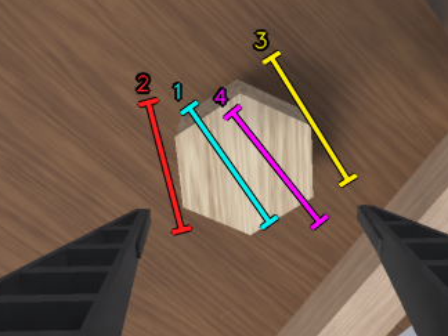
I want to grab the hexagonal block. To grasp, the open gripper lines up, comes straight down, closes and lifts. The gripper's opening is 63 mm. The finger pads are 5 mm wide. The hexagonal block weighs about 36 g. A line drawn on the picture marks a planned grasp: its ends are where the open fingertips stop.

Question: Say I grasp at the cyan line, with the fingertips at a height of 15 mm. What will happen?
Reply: It's held firmly, and lifts cleanly.
